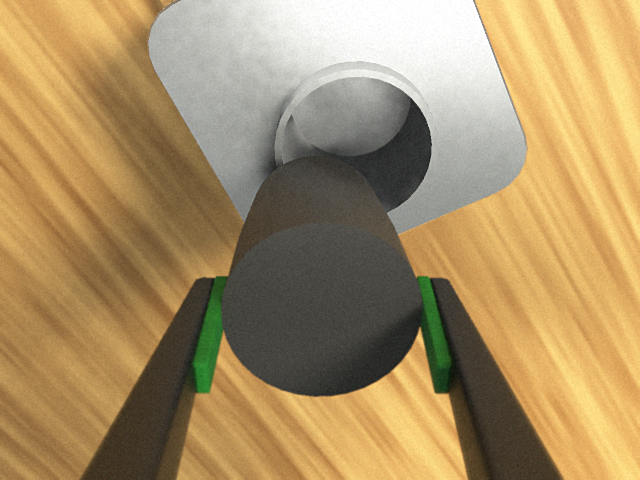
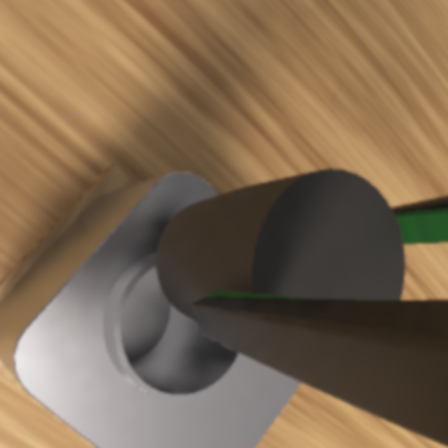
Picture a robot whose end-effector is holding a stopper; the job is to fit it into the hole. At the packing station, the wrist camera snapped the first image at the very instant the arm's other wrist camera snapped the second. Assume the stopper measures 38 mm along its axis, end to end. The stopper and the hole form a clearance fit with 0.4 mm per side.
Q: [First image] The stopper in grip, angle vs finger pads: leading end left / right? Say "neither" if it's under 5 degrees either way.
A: neither
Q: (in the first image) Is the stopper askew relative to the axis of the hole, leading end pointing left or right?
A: Left
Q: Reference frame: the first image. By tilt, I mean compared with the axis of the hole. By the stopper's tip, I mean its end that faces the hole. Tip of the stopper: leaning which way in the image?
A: Left
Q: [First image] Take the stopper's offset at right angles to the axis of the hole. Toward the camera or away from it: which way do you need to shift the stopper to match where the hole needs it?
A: Toward
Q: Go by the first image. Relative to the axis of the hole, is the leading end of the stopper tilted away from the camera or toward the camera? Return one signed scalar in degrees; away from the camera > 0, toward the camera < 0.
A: 1
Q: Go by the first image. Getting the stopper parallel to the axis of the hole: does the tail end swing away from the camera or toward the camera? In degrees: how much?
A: 1 degree away
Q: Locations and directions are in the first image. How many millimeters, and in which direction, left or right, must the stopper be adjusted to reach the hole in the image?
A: 8.6 mm, right
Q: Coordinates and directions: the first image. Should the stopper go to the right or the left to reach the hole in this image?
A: The right
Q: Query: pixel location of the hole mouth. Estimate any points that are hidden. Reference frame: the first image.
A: (356, 151)
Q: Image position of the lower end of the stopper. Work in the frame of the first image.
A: (315, 216)
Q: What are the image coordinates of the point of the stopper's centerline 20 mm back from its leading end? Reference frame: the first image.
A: (318, 261)
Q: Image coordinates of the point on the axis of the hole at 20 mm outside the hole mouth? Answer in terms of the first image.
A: (361, 190)
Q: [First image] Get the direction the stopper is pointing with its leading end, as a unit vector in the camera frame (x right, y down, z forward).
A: [-0.03, -0.42, 0.91]
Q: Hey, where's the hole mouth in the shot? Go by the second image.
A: (186, 326)
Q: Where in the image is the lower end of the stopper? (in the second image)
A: (212, 261)
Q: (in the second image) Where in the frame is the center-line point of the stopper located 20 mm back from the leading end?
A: (268, 266)
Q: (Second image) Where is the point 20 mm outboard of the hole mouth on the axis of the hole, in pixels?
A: (239, 339)
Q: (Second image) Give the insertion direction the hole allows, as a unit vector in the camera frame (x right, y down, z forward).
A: [-0.45, 0.08, 0.89]
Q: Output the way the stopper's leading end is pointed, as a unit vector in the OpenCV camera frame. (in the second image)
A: [-0.43, 0.04, 0.90]
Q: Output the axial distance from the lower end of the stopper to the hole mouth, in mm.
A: 4.9
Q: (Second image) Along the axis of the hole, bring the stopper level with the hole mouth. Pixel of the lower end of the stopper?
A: (200, 260)
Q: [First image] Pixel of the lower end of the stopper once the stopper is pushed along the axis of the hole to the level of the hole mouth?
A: (315, 206)
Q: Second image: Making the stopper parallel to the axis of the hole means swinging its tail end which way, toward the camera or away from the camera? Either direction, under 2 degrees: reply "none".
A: none
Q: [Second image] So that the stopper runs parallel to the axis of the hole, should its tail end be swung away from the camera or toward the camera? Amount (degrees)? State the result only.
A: 1 degree away
